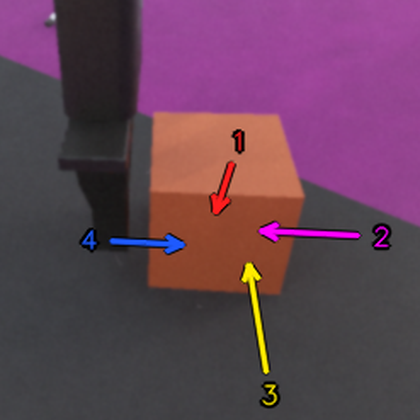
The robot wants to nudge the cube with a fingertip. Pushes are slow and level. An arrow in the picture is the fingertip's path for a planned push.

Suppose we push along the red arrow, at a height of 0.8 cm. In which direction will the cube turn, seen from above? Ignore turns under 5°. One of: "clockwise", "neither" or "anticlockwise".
neither
